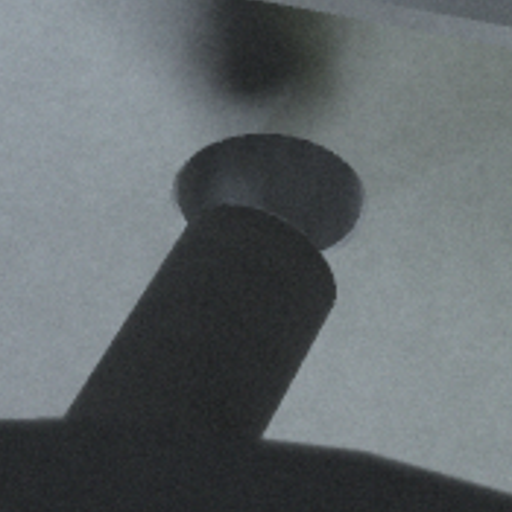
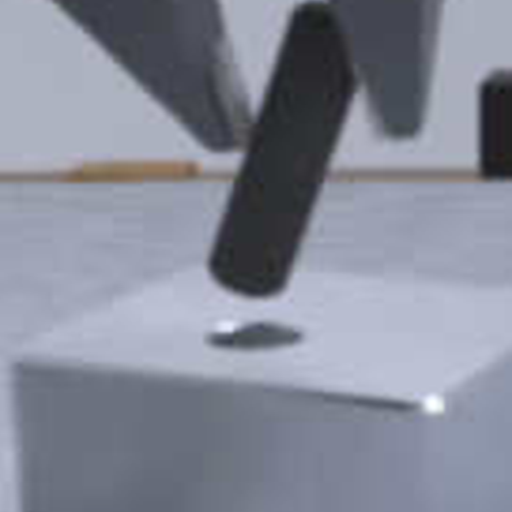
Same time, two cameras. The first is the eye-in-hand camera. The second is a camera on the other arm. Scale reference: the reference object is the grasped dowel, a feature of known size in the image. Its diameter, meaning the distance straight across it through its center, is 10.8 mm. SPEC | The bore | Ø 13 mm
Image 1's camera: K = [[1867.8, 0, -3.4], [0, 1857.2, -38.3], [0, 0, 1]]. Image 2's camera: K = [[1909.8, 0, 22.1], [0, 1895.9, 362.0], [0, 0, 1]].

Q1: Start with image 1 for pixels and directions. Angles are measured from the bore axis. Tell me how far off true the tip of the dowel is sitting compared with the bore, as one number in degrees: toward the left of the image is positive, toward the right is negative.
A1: -21°
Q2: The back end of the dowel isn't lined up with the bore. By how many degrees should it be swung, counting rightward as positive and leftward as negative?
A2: +21°
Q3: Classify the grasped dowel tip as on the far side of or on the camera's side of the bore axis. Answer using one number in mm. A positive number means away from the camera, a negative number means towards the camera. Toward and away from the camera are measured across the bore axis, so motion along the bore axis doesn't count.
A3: -4
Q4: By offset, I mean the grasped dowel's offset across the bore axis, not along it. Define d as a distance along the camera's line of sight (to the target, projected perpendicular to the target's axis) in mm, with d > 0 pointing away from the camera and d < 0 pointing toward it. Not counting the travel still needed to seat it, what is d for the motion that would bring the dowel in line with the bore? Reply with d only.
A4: 4
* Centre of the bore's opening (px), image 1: (268, 202)
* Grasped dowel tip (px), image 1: (267, 251)
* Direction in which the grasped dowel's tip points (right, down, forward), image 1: [0.50, -0.58, 0.65]
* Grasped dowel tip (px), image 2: (242, 285)
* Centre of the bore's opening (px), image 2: (254, 335)
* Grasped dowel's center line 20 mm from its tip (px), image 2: (291, 144)
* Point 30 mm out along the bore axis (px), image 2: (244, 112)
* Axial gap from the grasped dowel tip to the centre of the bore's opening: 8 mm
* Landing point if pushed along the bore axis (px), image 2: (245, 343)
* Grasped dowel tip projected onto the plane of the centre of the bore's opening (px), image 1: (271, 167)
